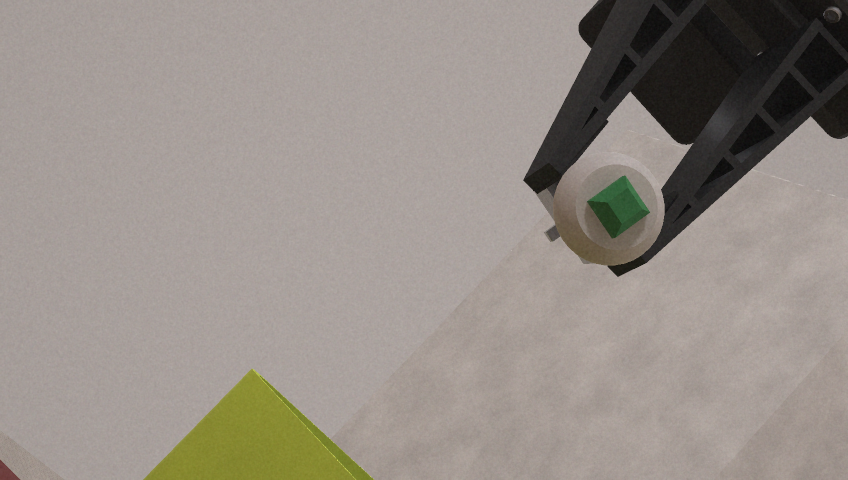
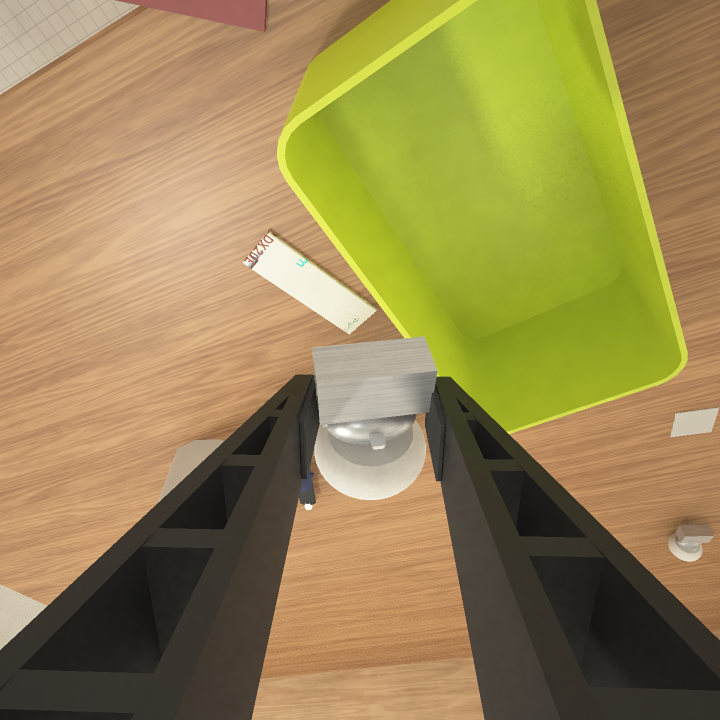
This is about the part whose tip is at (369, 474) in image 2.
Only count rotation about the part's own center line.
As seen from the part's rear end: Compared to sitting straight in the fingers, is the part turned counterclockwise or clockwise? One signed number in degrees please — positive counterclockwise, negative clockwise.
10.6

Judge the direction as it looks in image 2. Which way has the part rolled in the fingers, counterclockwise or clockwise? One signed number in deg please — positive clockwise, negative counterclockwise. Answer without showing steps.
-10.6

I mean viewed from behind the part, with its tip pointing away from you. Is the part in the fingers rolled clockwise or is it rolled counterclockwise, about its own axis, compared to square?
counterclockwise

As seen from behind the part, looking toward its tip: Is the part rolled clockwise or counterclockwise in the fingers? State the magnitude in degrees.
counterclockwise, 10.6 degrees
